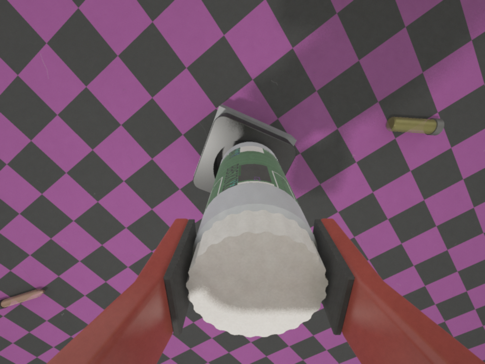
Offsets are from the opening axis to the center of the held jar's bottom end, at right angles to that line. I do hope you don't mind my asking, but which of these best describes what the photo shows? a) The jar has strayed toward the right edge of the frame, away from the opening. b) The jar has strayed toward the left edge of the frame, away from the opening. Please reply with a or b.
a
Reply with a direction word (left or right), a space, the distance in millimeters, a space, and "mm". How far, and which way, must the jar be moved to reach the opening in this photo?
left 4.3 mm
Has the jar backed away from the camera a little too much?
No
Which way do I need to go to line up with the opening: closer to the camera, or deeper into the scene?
Deeper into the scene.
